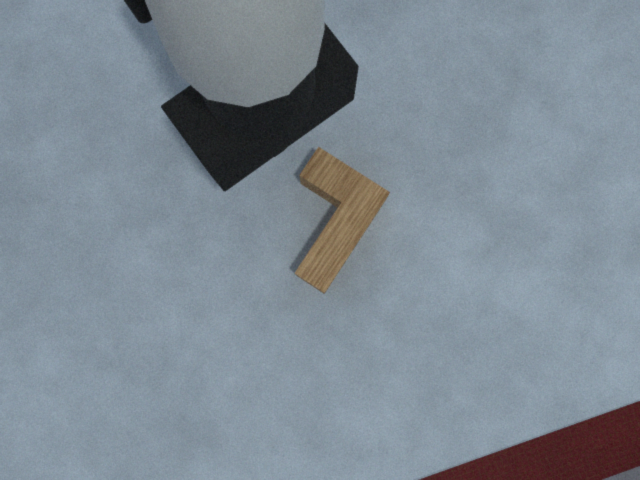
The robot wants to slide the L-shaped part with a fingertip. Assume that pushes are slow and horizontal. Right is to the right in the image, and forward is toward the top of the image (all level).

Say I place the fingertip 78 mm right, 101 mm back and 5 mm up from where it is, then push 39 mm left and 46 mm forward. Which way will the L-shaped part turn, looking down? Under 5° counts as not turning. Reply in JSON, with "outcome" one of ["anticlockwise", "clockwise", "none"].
{"outcome": "clockwise"}
